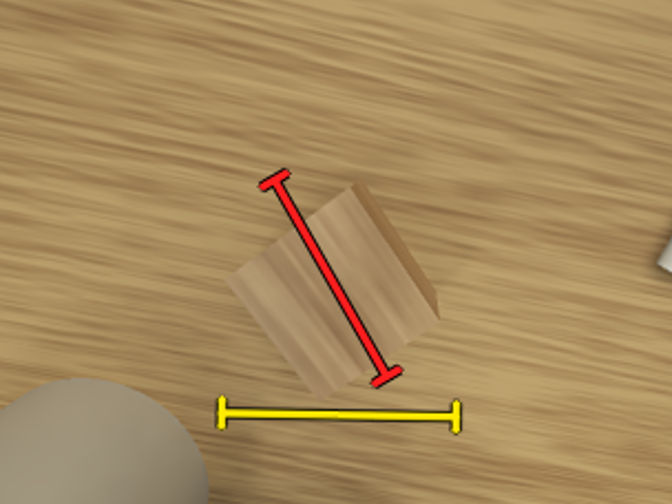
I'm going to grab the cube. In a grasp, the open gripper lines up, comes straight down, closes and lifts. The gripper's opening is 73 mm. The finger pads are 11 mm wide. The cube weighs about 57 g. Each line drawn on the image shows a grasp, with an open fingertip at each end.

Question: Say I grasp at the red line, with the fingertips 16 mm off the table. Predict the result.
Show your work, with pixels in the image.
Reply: Open fingertips: (274, 180) and (386, 376)
Way in: clear.
The fingers overlap it by 30 mm from their tips.
Width at the pads: 47 mm
Once gripped, the pads press on it about 5° from head-on.
Weight: about 57 g
Center of mass: (341, 286), 3 mm horizontally from the middle of where it's gripped
The pads can hold that.
Answer: It's held firmly, and lifts cleanly.
